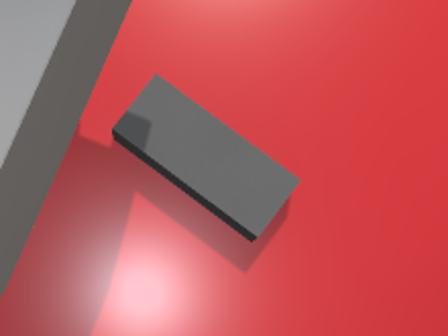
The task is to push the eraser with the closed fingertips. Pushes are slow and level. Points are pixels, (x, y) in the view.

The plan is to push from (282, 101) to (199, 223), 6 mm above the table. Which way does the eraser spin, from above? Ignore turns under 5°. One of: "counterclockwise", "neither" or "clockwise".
clockwise
